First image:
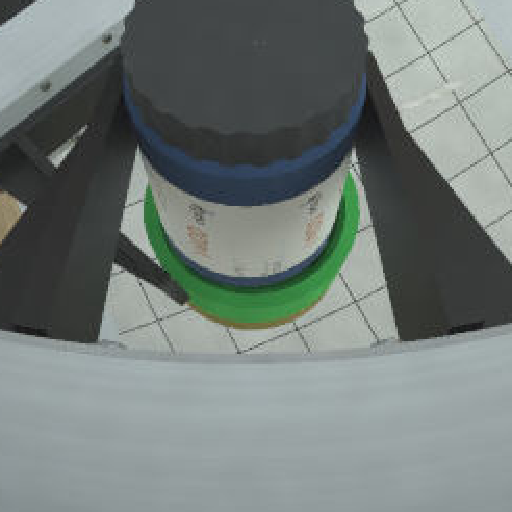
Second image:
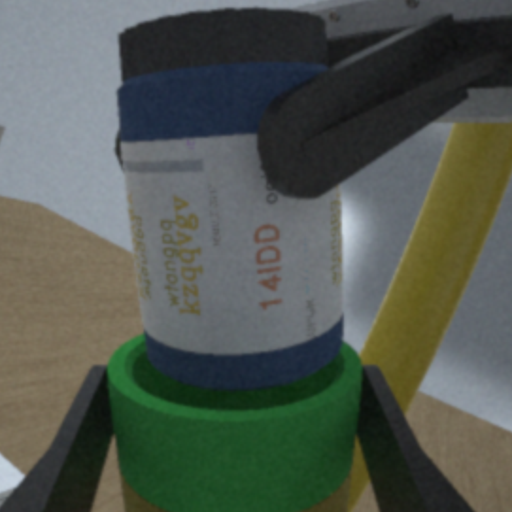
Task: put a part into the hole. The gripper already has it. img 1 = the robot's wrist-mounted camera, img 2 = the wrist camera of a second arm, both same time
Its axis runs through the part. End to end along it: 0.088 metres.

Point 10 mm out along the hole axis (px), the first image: x=251, y=194
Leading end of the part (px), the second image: x=245, y=345
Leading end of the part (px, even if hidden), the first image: x=248, y=210
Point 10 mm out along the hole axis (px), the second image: x=234, y=325
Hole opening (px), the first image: x=251, y=205
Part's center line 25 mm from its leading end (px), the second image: x=239, y=262

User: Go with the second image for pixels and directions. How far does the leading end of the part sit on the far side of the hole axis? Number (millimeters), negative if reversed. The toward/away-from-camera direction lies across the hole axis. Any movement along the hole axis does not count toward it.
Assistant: 1.1
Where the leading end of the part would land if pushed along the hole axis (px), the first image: x=248, y=213

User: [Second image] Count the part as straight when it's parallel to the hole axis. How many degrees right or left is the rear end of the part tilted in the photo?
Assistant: 4° left.

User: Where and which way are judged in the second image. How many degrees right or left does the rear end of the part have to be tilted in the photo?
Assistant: 4° right.
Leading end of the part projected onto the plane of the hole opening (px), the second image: x=245, y=356

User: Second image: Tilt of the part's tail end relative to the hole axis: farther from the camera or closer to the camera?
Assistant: Closer

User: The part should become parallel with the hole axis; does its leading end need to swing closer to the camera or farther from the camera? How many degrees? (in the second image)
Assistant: 4° closer
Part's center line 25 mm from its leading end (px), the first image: x=247, y=174

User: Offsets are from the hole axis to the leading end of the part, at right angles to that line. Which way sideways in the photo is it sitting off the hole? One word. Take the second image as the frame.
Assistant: right

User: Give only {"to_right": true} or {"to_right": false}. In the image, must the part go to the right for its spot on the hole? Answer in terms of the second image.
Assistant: {"to_right": false}
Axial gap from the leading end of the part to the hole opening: 3.6 mm
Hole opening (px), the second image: x=234, y=358

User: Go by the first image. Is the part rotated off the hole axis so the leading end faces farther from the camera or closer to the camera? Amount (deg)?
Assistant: 5° closer

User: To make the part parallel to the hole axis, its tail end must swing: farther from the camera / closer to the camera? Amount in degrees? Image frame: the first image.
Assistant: 5° closer

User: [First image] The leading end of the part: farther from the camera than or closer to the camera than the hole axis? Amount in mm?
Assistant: 3.0 mm closer
